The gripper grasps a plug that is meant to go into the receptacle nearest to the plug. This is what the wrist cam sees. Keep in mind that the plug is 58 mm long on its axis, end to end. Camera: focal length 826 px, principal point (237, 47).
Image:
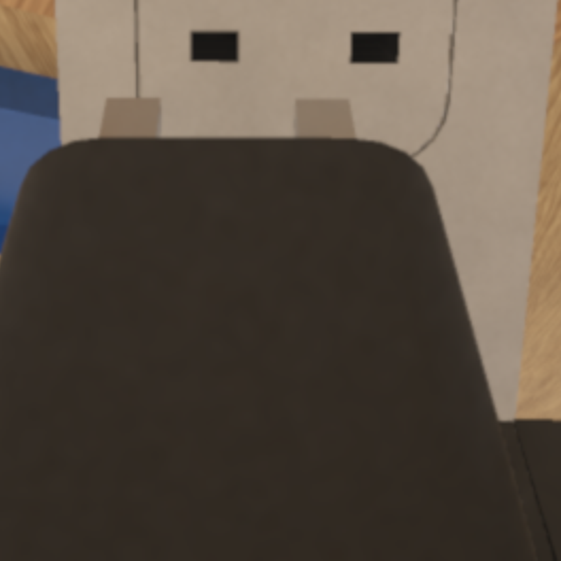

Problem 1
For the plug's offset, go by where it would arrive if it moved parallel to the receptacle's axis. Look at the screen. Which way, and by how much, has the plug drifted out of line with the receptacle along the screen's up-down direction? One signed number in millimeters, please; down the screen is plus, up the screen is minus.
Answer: +4 mm

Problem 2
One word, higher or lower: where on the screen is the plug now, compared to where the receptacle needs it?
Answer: lower

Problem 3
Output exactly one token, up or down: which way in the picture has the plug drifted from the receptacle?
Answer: down

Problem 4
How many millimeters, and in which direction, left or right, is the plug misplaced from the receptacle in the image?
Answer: 9 mm, left

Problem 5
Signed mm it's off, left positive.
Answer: 9 mm

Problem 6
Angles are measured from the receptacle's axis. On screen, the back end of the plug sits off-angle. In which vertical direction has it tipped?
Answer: Down

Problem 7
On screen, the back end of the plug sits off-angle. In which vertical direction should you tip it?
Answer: Up

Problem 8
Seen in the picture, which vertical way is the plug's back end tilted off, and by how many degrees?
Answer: Down, 21.7°
